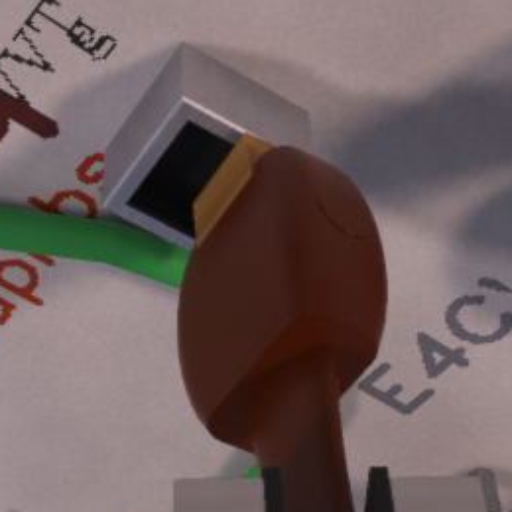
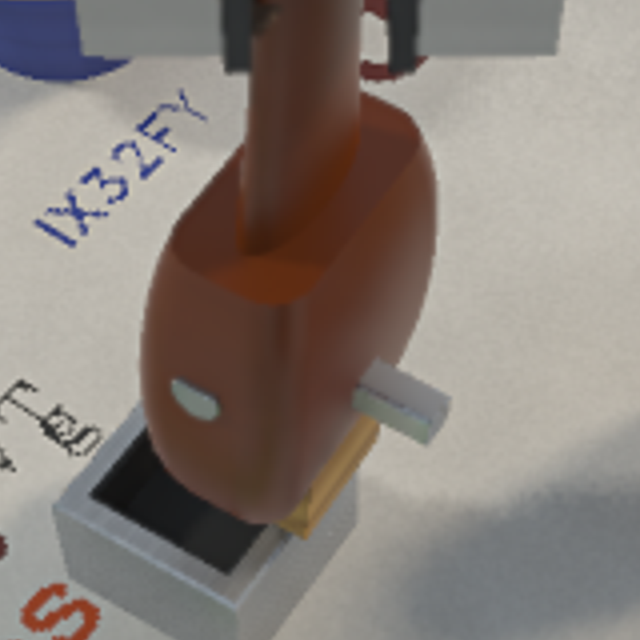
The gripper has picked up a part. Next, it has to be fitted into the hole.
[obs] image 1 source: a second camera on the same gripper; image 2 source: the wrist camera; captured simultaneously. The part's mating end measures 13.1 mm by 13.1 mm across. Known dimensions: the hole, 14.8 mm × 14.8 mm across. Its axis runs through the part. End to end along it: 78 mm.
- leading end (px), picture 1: (260, 184)
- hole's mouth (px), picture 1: (206, 189)
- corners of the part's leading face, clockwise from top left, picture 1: (245, 131), (324, 169), (273, 234), (196, 199)
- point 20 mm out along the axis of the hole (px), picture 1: (207, 285)
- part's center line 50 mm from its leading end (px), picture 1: (302, 465)
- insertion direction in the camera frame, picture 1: [0.00, -0.69, 0.72]
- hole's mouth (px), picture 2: (206, 474)
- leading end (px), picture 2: (282, 460)
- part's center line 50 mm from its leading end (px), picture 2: (304, 77)
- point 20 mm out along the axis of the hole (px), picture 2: (192, 344)
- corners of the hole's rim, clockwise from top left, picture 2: (186, 385), (315, 454), (227, 568), (95, 494)
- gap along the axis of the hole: 0.0006 m
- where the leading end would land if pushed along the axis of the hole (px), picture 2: (282, 464)
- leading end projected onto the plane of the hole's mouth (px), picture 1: (259, 182)

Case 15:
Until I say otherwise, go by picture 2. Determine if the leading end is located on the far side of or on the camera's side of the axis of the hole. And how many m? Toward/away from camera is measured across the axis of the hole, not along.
far side, 0.0006 m

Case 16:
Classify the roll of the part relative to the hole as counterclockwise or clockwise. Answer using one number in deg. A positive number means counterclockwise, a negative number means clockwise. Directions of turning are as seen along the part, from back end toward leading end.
+2

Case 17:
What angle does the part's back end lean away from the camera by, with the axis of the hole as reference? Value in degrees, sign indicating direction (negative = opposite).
-1

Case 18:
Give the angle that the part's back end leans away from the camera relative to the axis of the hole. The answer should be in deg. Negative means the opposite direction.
-1

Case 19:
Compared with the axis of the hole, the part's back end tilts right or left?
right

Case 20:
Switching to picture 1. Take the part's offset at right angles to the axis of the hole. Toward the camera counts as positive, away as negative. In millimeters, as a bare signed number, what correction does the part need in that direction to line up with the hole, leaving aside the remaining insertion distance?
-0.8

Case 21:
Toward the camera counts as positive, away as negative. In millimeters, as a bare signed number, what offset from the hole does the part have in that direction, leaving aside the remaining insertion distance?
0.8
